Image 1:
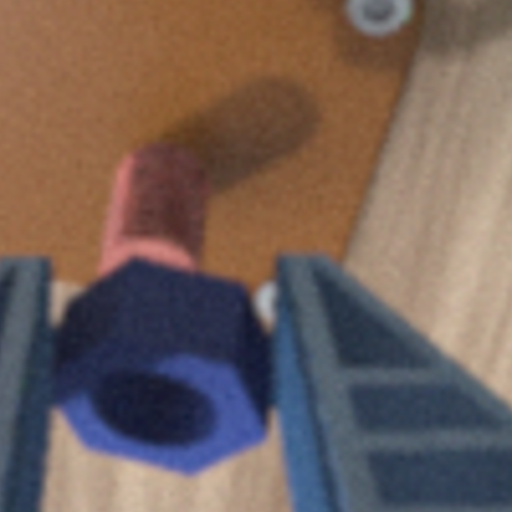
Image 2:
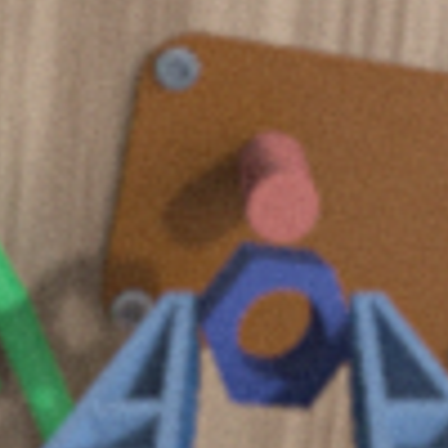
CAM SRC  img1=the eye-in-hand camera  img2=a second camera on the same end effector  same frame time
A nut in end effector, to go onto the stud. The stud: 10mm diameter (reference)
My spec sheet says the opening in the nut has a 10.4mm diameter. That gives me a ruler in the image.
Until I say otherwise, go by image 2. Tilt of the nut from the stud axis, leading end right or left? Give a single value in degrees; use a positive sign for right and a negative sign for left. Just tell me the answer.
-8
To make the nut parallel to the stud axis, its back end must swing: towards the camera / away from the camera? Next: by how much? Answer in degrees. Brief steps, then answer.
If it were straight, the nut would be seen about 29° from end-on
It's seen about 20° from end-on
Its back end leans 29 - 20 = 9° towards the camera, so its leading end points away from the camera
Final answer: Away, 9 degrees
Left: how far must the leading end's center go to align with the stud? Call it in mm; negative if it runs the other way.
-4.6
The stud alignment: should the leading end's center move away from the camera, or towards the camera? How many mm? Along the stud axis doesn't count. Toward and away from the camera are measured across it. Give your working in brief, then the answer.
Image 2: leading end at (267, 312), stud at (282, 209)
Image 1: leading end at (173, 325), stud at (149, 278)
Let g be the gap along the axis, d the offset away from image 2's camera, and s the offset to the right in image 2
s ≈ -4.6 mm
In image 2 it looks 11.1 mm out along the axis: 0.41 g + 0.91 d + 0.03 s = 11.1
In image 1 it looks 3.6 mm out along the axis: 0.63 g - 0.74 d + 0.24 s = 3.6
Solving: g = 14.4 mm, d = 5.9 mm
Final answer: Towards, 5.9 mm
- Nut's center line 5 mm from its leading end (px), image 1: (161, 374)
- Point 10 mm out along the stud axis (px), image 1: (139, 348)
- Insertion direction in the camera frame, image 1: [0.08, -0.54, 0.84]
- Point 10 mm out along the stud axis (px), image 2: (290, 242)
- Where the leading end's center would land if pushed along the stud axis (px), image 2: (258, 258)
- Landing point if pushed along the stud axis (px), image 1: (184, 223)
